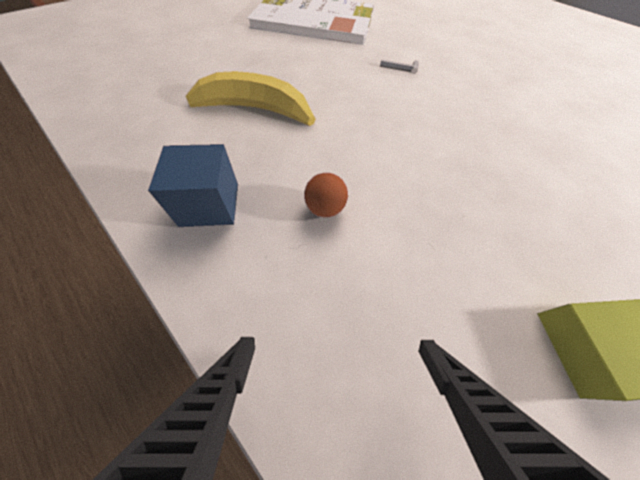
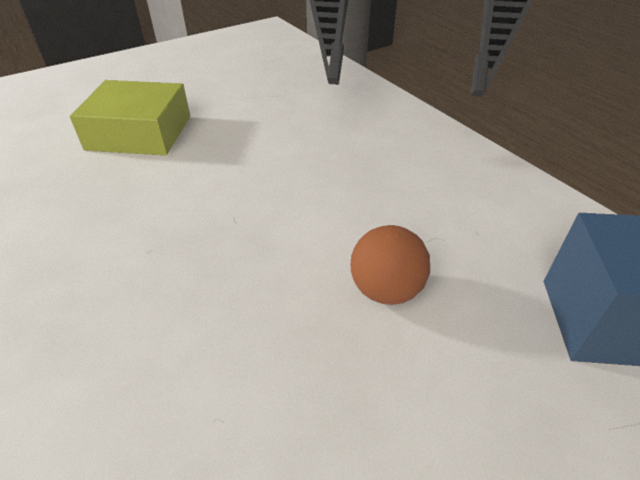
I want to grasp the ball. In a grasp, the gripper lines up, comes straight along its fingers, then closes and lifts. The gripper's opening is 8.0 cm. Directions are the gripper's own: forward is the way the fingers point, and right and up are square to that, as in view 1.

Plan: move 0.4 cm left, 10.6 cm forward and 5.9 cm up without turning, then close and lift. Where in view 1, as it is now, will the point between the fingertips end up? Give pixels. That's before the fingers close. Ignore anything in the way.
[325, 189]

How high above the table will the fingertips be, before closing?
2.5 cm

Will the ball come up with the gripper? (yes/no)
yes

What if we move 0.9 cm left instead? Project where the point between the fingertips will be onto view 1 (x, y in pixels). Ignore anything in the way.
[320, 344]

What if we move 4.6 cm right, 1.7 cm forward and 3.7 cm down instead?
[407, 373]
